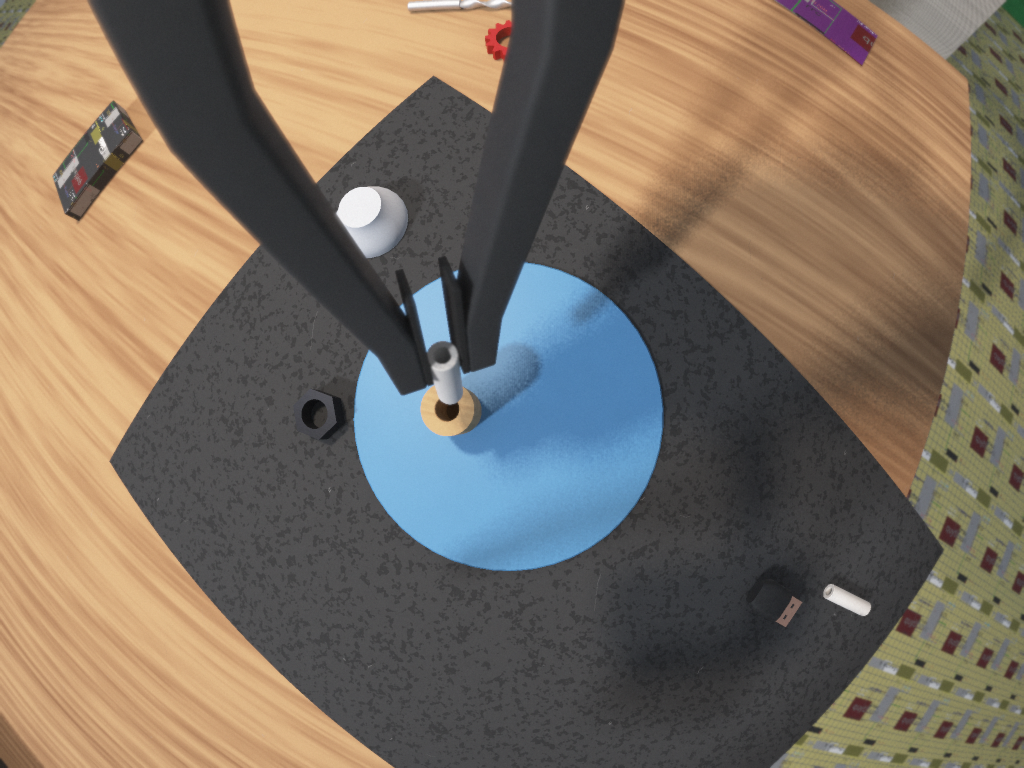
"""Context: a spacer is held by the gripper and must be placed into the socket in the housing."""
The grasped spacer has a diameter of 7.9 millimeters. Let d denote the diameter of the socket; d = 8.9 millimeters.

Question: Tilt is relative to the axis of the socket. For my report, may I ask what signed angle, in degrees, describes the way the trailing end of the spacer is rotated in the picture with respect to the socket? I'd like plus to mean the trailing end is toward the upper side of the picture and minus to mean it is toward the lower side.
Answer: +13°
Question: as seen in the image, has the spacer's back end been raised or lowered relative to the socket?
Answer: it's been raised.
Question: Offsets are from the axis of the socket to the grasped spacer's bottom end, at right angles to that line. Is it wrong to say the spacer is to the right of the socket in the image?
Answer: No
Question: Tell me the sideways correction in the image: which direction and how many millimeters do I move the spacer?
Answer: Left, 4.9 mm
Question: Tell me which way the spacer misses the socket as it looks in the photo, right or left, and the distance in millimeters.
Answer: Right, 4.9 millimeters
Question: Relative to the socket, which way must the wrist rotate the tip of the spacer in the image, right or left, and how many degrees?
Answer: Right, 5 degrees
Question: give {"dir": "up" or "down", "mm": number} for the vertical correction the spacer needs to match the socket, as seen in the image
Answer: {"dir": "down", "mm": 4.6}
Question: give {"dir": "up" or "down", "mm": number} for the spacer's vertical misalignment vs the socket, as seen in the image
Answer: {"dir": "up", "mm": 4.6}
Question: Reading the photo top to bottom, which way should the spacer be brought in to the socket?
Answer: Toward the bottom
